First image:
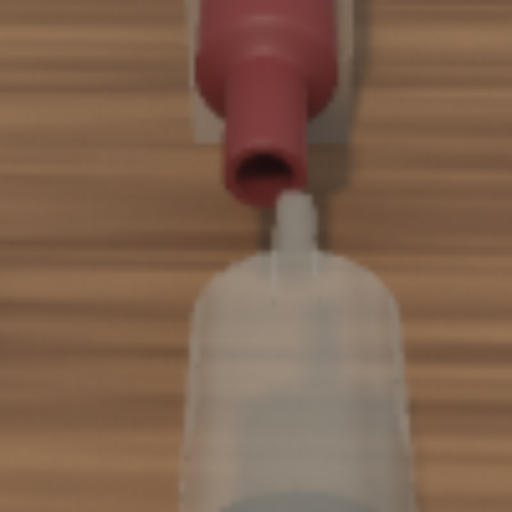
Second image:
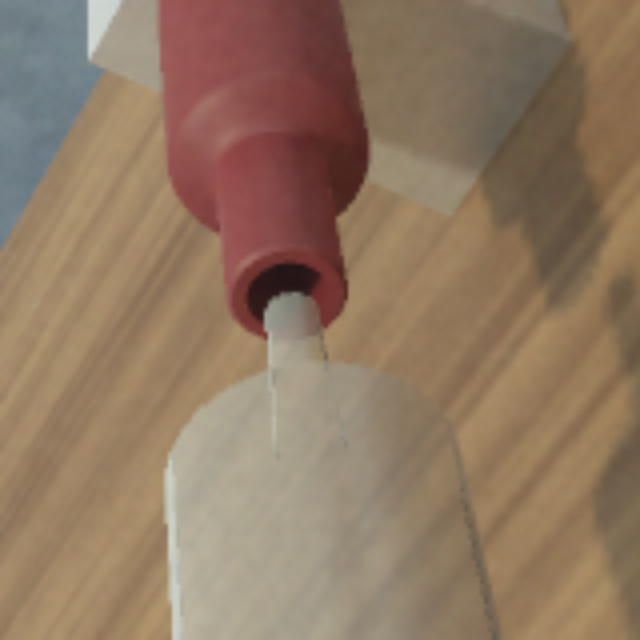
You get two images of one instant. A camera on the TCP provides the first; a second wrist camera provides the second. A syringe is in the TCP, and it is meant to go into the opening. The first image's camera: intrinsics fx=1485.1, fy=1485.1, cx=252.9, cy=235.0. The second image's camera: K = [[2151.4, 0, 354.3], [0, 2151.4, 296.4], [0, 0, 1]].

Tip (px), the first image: (294, 205)
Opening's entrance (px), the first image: (264, 176)
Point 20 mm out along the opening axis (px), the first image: (262, 304)
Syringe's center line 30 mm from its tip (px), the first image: (296, 423)
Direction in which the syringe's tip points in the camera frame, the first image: [0.02, -0.65, 0.76]
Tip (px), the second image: (292, 314)
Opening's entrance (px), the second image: (287, 296)
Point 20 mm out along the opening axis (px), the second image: (311, 468)
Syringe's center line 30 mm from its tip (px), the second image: (332, 607)
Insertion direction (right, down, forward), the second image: [-0.10, -0.59, 0.80]
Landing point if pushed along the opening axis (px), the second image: (284, 255)
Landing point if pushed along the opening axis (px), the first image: (294, 161)
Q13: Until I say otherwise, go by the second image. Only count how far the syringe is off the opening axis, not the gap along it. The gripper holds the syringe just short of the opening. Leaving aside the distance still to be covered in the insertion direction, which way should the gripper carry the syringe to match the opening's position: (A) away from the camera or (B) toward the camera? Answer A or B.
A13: A
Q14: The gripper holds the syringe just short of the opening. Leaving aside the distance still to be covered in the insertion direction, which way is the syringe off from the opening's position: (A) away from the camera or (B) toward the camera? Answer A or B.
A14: B
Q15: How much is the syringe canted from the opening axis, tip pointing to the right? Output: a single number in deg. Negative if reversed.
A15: 0
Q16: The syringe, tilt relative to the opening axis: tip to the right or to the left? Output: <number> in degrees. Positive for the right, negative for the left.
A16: 0
